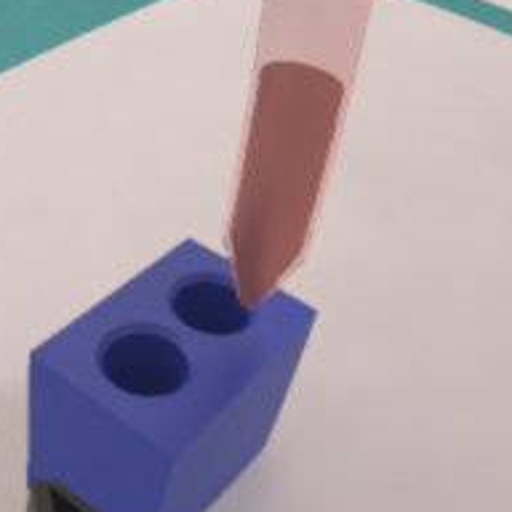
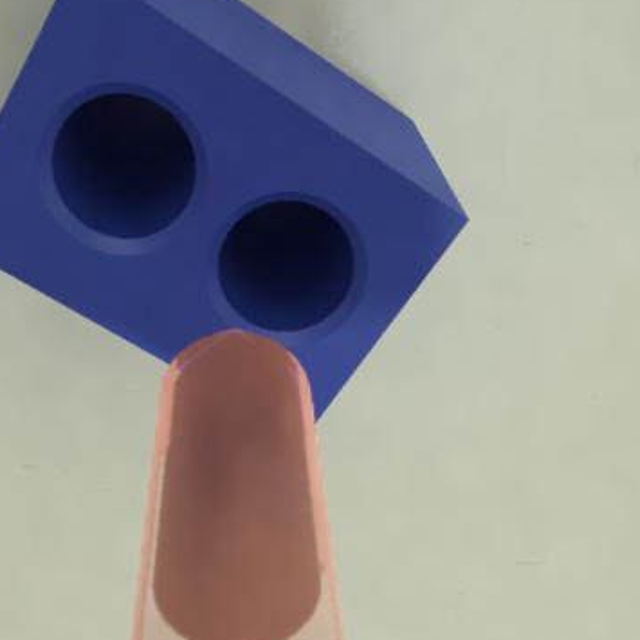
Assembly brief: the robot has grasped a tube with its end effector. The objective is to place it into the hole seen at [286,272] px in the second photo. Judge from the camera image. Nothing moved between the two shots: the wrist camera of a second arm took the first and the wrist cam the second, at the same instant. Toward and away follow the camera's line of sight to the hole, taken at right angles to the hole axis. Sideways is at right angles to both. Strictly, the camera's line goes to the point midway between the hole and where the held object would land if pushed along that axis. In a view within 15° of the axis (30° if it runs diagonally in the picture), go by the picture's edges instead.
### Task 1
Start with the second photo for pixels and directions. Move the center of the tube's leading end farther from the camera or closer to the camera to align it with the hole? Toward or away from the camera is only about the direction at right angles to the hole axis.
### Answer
closer

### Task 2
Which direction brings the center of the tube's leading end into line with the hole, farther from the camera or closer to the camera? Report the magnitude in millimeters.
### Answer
7.8 mm closer

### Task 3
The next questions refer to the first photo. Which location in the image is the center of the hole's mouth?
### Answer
(213,302)

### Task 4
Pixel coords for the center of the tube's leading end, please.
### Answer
(249,301)

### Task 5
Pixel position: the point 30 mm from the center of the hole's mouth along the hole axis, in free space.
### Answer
(232,215)

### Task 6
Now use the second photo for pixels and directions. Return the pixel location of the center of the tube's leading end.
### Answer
(234,344)

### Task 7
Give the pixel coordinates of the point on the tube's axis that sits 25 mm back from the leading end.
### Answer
(235,419)

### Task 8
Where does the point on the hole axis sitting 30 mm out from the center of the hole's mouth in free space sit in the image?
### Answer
(295,350)

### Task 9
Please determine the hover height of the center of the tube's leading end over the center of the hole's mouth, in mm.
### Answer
9.5

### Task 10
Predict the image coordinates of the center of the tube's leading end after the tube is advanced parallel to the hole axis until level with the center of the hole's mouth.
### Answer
(234,321)

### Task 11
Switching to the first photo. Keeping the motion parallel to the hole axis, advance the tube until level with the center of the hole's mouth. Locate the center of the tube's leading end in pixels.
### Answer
(242,327)
